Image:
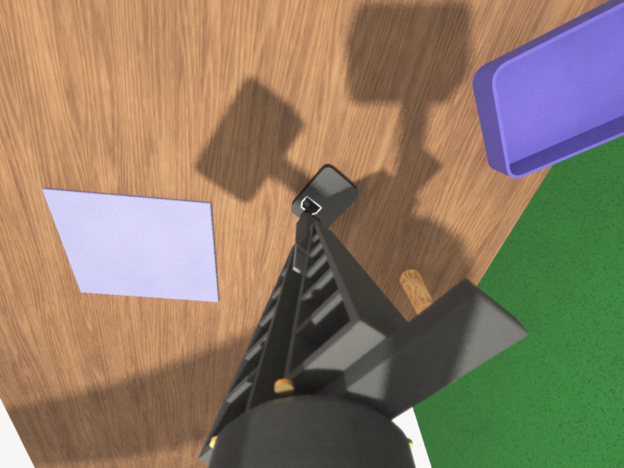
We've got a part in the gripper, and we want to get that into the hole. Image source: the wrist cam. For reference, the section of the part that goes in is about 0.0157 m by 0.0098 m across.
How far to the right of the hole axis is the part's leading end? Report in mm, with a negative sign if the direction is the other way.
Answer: -0.9
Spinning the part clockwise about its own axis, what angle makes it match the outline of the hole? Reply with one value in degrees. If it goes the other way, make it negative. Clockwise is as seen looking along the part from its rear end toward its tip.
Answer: 1.9
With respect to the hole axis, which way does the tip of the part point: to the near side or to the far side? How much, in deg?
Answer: far side, 1.8 degrees
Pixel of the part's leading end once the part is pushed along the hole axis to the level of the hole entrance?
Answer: (309, 205)
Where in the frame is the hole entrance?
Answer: (310, 206)
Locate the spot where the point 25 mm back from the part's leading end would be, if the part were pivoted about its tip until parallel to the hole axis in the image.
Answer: (308, 233)
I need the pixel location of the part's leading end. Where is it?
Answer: (309, 218)
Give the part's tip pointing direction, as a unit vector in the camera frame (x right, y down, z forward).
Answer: [-0.03, -0.44, 0.90]
